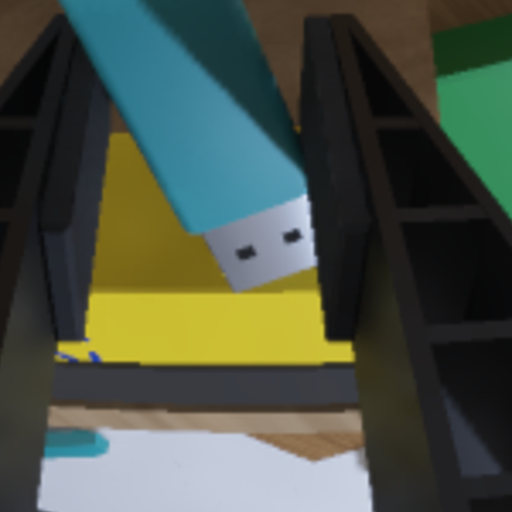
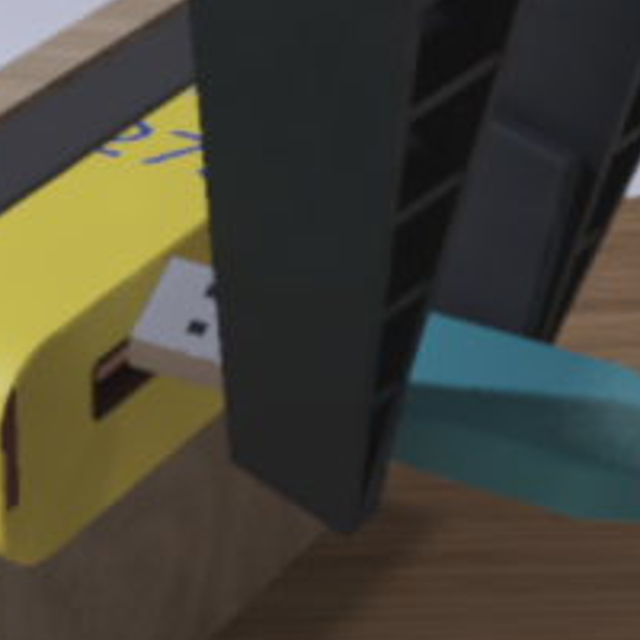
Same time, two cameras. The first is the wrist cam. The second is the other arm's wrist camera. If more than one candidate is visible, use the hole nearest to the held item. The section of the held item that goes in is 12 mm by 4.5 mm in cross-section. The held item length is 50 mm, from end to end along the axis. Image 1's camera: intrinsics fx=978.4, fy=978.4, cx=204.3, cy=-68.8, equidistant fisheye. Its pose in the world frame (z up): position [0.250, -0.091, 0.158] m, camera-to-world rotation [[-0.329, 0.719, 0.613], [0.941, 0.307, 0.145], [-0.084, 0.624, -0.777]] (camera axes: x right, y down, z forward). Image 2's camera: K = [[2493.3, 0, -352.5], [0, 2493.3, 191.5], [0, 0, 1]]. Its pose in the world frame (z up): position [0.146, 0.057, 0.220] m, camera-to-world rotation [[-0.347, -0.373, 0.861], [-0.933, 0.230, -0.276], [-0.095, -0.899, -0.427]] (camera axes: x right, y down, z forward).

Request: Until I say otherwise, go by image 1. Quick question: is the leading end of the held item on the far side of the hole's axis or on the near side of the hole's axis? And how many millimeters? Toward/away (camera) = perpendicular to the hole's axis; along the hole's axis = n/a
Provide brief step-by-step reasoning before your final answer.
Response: Image 1: tip at [282, 263], hole at [269, 220]
Image 2: tip at [149, 309], hole at [130, 365]
Let g be the gap along the axis, d the offset away from image 1's camera, and s the offset to the right in image 1
s ≈ 0.6 mm
In image 1 it looks -5.1 mm out along the axis: 0.58 g + 0.82 d = -5.1
In image 2 it looks 0.2 mm out along the axis: 0.89 g + 0.32 d - 0.33 s = 0.2
Solving: g = 3.6 mm, d = -8.8 mm
=> 8.8 mm to the near side
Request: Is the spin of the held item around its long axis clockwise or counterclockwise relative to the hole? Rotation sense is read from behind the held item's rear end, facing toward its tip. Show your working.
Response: Across its tip, its midline runs from [231, 281] to [332, 245]
Matched to the hole, that would run from [231, 271] to [333, 254]
So it's rolled about 14° counterclockwise
=> counterclockwise
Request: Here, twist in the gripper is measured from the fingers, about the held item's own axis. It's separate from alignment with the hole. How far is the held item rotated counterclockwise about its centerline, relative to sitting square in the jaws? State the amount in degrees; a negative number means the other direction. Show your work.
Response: Across its tip, its midline runs from [231, 281] to [332, 245]
Square in the fingers, that would run from [231, 276] to [333, 249]
So it's rolled about 7° counterclockwise
=> +7
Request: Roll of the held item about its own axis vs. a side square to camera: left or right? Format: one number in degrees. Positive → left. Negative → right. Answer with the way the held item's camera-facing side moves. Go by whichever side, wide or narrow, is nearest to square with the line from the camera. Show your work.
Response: Across its tip, its midline runs from [231, 281] to [332, 245]
Square to the camera, that would run from [233, 286] to [330, 239]
So it's rolled about 9° left
=> +9
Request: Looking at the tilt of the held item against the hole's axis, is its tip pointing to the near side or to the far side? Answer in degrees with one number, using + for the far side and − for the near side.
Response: -11
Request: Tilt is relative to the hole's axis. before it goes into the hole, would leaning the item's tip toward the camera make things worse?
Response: yes
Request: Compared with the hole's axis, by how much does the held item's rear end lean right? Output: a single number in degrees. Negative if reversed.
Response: -11
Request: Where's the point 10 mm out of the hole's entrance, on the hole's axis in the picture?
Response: [260, 170]
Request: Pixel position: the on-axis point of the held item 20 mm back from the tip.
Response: [220, 137]
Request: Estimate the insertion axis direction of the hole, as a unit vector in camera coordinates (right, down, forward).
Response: [0.15, 0.78, 0.61]
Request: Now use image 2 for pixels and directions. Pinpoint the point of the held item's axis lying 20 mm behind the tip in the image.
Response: [348, 367]
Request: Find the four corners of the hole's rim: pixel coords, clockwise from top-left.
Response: [95, 369], [162, 317], [162, 361], [96, 414]
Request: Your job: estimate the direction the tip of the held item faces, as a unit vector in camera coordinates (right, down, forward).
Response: [-0.88, -0.26, 0.40]
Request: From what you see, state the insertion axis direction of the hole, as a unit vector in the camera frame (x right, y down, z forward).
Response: [-0.74, -0.22, 0.63]
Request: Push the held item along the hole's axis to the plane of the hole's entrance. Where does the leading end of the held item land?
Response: [117, 300]
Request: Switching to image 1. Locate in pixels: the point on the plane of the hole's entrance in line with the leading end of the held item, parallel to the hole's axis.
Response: [284, 280]
